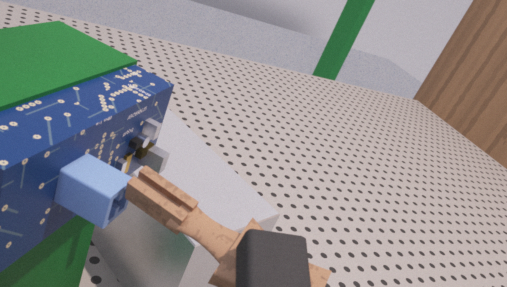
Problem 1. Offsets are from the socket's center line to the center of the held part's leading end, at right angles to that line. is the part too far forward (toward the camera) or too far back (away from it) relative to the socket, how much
too far forward, 2.5 mm
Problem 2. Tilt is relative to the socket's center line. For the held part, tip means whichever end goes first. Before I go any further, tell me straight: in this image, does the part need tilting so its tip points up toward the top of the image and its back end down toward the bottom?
No
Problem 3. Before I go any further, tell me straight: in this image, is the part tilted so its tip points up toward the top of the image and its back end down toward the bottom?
Yes
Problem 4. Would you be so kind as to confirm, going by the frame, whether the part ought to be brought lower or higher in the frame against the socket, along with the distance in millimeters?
Lower, 6.6 mm
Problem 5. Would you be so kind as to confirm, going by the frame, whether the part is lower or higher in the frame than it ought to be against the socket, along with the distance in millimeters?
Higher, 6.6 mm
